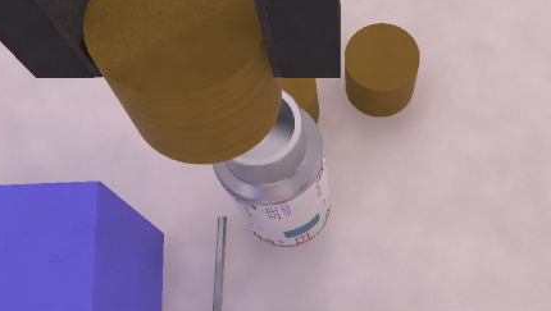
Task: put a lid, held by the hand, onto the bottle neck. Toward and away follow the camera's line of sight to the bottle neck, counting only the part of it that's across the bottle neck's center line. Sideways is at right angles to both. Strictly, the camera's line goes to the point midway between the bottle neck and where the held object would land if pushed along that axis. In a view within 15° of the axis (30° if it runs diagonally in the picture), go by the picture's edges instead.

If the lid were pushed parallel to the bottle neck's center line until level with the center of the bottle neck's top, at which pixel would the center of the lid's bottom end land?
(249, 181)
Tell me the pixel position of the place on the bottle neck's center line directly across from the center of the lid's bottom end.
(220, 20)
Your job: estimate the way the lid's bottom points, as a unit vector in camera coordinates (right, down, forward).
[-0.01, 0.33, 0.94]
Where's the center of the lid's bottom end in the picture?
(207, 98)
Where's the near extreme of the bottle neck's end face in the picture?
(273, 161)
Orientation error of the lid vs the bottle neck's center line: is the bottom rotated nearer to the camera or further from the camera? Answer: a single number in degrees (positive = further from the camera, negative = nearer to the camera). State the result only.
-5
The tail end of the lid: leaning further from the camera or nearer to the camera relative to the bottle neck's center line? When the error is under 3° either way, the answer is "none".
further
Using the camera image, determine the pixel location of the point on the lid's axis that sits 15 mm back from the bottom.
(193, 61)
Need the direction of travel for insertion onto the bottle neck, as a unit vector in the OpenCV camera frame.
[0.00, 0.23, 0.97]
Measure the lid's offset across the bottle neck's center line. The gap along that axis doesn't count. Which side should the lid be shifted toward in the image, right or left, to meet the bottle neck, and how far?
Right, 11 mm
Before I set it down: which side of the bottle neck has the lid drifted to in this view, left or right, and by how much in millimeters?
Left, 11 millimeters
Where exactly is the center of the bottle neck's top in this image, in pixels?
(257, 124)
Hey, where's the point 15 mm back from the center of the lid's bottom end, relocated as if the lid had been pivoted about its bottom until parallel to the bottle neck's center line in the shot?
(192, 67)
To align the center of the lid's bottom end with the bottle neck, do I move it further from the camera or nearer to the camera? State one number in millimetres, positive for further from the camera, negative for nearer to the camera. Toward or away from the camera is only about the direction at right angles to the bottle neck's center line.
20
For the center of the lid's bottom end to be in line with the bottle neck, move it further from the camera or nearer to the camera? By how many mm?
further, 20 mm
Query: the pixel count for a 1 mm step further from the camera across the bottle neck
2.5
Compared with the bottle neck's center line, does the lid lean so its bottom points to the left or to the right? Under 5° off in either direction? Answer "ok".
ok
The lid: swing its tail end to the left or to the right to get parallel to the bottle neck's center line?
left
